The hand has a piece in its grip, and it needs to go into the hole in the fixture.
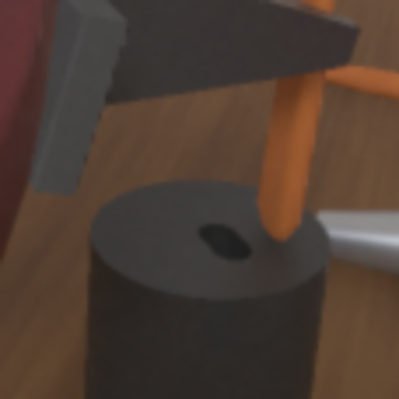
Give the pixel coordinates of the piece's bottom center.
(275, 230)

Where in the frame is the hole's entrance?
(225, 241)

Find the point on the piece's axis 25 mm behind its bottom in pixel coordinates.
(295, 108)

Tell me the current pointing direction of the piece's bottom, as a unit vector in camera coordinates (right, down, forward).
[-0.11, 0.96, 0.27]

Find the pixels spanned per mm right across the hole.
5.6

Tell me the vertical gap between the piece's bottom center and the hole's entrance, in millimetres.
1 mm

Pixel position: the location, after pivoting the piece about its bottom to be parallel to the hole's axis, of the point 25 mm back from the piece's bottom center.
(287, 106)

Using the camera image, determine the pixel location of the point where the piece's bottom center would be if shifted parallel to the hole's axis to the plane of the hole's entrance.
(275, 233)

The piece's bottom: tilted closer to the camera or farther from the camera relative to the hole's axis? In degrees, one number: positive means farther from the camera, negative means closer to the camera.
0

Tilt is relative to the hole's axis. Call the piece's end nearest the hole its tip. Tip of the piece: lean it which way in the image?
Right

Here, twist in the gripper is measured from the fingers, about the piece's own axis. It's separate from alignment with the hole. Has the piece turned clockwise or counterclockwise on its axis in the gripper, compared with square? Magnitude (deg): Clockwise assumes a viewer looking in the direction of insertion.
0°

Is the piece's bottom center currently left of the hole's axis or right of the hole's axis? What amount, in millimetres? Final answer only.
right, 9 mm

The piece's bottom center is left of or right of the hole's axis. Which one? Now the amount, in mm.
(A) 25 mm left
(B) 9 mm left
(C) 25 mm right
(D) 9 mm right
D

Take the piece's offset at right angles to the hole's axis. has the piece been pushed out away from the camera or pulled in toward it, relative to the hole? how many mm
pushed out away from the camera, 5 mm

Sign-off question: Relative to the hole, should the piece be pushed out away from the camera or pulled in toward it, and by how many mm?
In toward the camera, 5 mm
